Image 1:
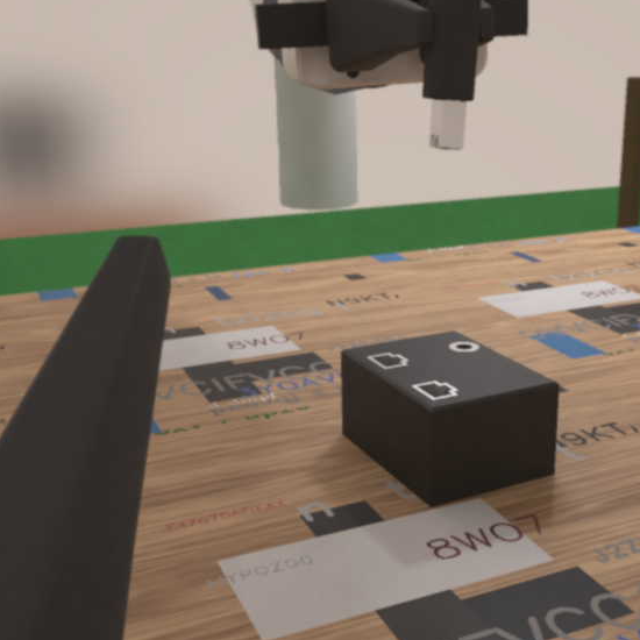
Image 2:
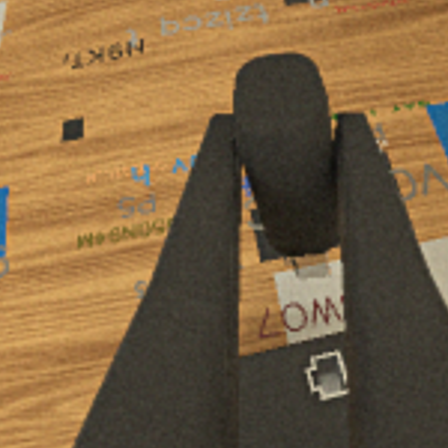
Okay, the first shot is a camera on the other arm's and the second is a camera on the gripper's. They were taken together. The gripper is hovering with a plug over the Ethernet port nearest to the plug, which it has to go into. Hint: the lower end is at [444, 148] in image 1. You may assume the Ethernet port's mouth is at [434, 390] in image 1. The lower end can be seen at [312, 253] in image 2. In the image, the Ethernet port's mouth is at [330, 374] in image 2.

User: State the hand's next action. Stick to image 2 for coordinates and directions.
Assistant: Tilt the plug's tail end 4 degrees right and 2 degrees away from the camera, pivoting on its lower end. Turn it 13 degrees counterclockwise, as seen from its tail end. Move the plug 3.3 mm right and 3.4 mm away from the camera. Then slide it straight in.
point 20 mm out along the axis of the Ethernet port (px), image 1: [435, 334]
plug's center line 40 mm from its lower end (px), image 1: [453, 16]
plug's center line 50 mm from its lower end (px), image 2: [277, 94]
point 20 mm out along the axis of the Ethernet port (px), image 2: [330, 350]
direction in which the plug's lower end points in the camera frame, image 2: [0.13, 0.55, 0.82]
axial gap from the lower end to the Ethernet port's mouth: 80.7 mm
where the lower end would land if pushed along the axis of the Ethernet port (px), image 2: [320, 385]
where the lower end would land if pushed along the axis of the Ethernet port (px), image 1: [440, 385]

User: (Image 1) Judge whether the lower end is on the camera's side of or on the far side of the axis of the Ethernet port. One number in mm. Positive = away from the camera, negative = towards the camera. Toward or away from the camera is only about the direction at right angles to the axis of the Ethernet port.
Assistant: 4.3

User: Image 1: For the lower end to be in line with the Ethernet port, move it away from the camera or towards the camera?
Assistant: towards

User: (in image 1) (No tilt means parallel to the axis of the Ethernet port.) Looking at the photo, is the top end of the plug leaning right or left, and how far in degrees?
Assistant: Right, 3°

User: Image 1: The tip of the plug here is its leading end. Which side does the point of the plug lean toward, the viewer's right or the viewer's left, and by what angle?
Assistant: The viewer's left, 3°
